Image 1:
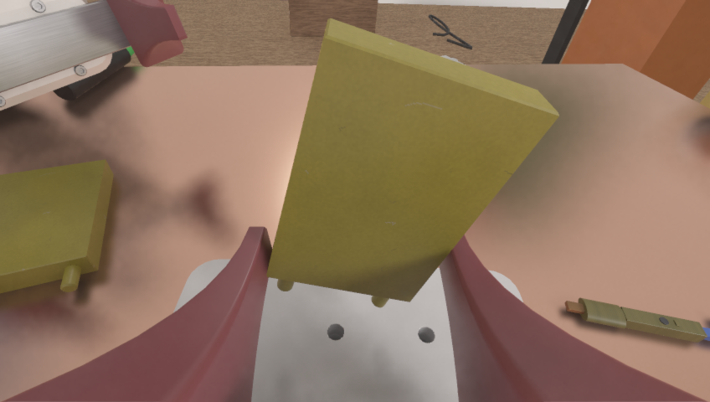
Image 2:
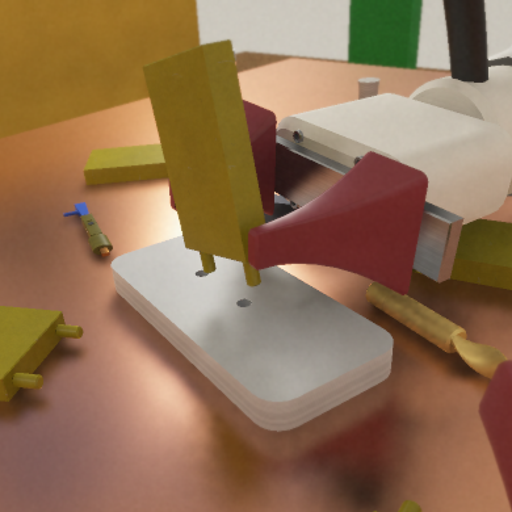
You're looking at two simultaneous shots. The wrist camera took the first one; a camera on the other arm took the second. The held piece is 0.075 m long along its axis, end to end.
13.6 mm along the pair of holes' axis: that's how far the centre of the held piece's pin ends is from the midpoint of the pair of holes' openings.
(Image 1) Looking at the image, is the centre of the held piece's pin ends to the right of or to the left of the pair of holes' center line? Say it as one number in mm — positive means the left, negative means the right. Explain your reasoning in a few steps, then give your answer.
Lower end at [332, 293], pair of holes at [381, 333]
Gap along the axis ≈ 13.6 mm
Pushed straight in, it lands at [331, 315]
Its miss has a component of 51.7 px to the left
Scale that way ≈ 2.97 px/mm
Offset = 51.7 / 2.97 = 17.4 mm
Answer: 17.4
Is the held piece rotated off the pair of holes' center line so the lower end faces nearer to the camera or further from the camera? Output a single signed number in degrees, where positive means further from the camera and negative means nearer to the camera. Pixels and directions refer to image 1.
-2
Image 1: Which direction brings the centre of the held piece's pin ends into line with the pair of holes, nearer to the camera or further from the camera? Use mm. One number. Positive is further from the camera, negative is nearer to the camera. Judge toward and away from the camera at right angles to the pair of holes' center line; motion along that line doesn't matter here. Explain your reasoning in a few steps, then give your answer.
Image 1: lower end at [332, 293], pair of holes at [381, 333]
Image 2: lower end at [231, 277], pair of holes at [222, 287]
Let g be the gap along the axis, d the offset away from image 1's camera, and s the offset to the right in image 1
s ≈ -17.4 mm
In image 1 it looks 6.6 mm out along the axis: 0.45 g + 0.88 d + 0.14 s = 6.6
In image 2 it looks 3.2 mm out along the axis: 0.87 g - 0.19 d + 0.46 s = 3.2
Solving: g = 13.6 mm, d = 3.3 mm
Answer: -3.3
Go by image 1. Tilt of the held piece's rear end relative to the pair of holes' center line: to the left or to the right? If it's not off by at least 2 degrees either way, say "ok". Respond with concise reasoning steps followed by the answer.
Lower end at [332, 293]
50 mm back along its center line: [392, 174]
If it were straight, that would be at [338, 166]
The difference has a component of 54.2 px to the right
At about 4.6 px/mm, that's 54.2 / 4.6 = 11.8 mm
Its rear end leans asin(11.8 / 50) = 14° that way, so its lower end points to the left
Answer: Right
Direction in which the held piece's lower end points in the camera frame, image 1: [-0.30, 0.70, 0.64]
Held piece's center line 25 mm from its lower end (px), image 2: [216, 209]
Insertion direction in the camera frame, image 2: [0.08, 0.84, 0.54]
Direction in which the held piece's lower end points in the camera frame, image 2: [0.21, 0.91, 0.35]
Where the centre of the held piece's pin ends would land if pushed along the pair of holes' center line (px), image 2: [233, 310]
